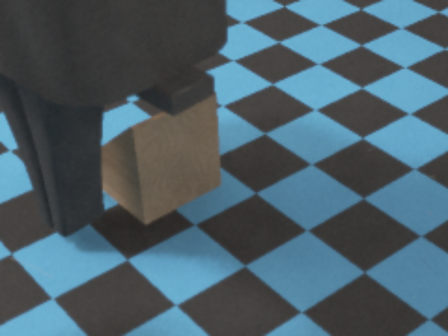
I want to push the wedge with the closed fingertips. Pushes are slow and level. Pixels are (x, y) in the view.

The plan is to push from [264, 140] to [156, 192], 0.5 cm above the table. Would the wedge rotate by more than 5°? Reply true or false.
true
